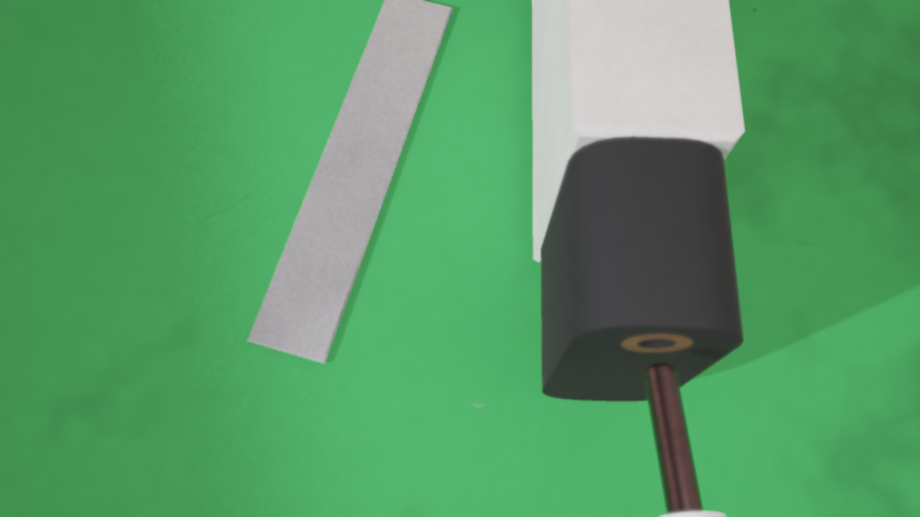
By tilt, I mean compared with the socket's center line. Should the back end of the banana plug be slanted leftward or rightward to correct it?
It should be slanted leftward.
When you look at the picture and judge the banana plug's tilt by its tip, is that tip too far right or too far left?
The tip is too far left.
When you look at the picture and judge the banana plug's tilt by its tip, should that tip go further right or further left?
The tip should go further right.
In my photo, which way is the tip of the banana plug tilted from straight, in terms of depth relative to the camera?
Away from the camera
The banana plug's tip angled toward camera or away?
away
